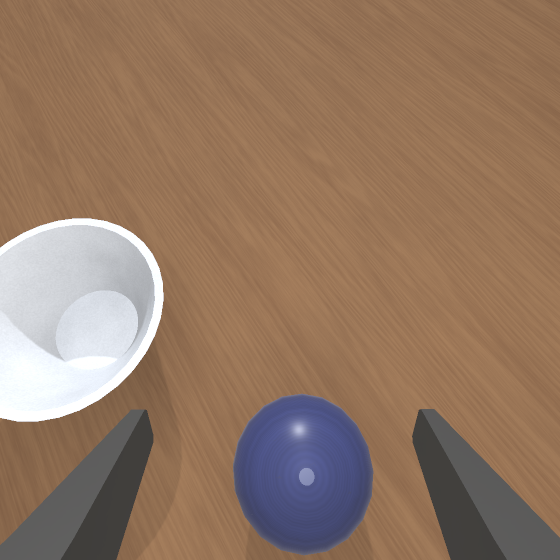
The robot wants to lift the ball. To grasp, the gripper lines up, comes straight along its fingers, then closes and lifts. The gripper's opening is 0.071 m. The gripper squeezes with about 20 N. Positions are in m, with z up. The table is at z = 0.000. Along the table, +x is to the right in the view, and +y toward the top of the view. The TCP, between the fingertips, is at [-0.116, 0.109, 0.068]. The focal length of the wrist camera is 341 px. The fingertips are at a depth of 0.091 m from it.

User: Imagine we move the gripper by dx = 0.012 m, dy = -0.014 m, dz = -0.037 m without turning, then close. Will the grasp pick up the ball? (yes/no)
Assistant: yes

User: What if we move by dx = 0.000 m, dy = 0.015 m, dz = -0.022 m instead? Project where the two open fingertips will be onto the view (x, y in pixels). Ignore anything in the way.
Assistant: [179, 376] and [385, 376]

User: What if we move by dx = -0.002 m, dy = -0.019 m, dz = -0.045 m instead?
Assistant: [181, 480] and [374, 480]

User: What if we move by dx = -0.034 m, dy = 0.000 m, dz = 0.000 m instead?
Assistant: [25, 423] and [289, 423]

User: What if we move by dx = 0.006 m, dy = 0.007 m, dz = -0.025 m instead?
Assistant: [197, 400] and [404, 399]

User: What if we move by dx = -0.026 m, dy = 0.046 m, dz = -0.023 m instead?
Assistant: [121, 293] and [306, 292]

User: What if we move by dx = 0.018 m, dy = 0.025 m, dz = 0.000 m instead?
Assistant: [222, 333] and [462, 332]

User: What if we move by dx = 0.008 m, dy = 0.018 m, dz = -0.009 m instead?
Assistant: [195, 361] and [422, 360]
